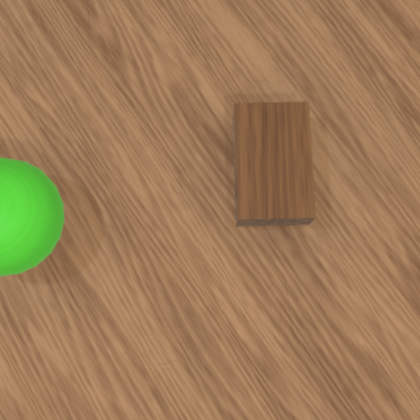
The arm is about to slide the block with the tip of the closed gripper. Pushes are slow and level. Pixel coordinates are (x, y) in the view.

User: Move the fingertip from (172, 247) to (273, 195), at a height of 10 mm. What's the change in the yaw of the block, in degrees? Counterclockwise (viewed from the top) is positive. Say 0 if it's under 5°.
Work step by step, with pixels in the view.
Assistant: In the view, it goes mostly right.
The center of mass is at (272, 165).
The push's line passes below the center of mass.
Pushing right, below the center of mass, turns it counterclockwise.
Answer: 24
